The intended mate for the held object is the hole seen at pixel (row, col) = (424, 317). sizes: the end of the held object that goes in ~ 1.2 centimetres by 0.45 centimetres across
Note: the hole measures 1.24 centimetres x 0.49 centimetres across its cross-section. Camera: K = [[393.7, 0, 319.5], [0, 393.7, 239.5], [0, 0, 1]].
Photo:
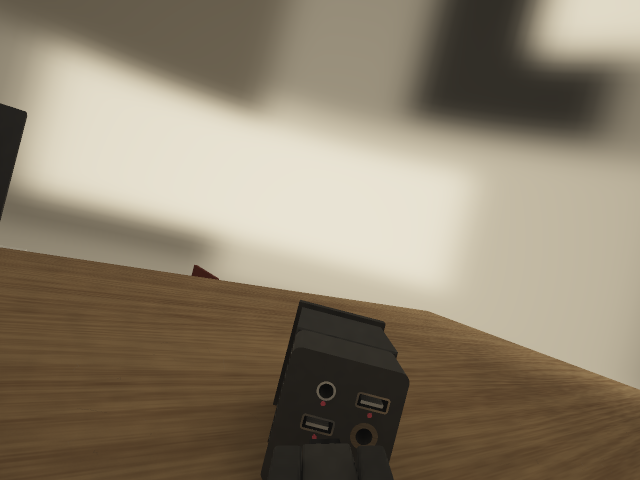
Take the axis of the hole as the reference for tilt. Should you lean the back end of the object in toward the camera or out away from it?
away
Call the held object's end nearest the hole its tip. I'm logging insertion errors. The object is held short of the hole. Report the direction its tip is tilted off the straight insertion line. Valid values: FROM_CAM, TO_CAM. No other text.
FROM_CAM
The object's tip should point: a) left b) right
b
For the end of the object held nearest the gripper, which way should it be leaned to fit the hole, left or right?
left
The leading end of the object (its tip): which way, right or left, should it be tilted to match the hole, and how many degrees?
Right, 2°
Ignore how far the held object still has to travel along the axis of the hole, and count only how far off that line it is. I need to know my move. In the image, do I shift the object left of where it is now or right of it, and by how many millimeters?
Left of it, 2.9 mm
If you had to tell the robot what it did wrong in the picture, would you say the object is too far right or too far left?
I'd say it's too far right.
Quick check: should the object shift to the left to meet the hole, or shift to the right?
It should shift to the left.
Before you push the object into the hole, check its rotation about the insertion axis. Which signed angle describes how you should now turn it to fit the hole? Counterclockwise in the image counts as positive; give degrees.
-15°
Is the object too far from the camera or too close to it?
Too far from the camera, by 4.9 mm.
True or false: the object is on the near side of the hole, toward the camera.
False
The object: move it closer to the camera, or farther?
Closer
